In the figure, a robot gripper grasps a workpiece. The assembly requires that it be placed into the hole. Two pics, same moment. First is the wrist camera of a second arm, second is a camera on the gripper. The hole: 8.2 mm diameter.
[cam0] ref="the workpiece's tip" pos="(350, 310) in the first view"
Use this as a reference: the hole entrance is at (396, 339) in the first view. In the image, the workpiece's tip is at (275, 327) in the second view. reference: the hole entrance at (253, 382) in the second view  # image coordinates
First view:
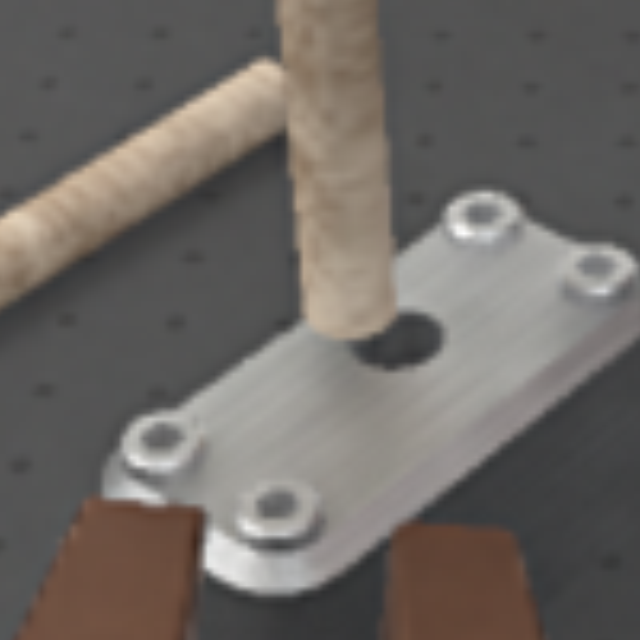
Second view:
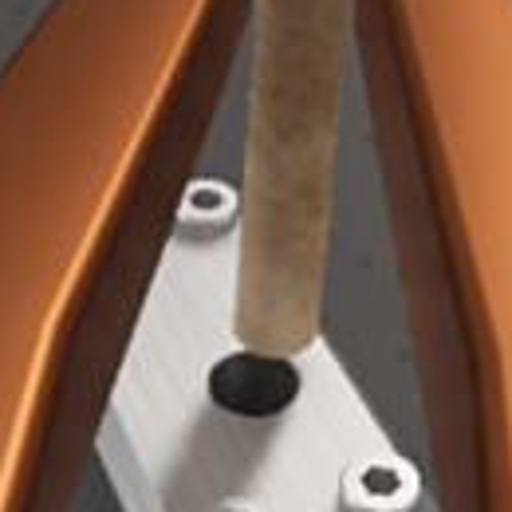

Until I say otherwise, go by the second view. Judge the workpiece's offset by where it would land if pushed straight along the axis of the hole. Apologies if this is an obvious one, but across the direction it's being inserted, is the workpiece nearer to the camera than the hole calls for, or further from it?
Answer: further
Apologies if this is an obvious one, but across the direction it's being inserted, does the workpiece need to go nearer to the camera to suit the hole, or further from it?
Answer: nearer
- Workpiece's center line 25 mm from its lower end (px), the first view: (331, 51)
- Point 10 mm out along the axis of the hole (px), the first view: (389, 240)
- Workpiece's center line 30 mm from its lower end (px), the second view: (302, 19)
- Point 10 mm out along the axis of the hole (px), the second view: (262, 282)
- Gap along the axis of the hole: 3.0 mm
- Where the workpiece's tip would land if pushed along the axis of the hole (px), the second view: (272, 357)
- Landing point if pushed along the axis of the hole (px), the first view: (352, 339)
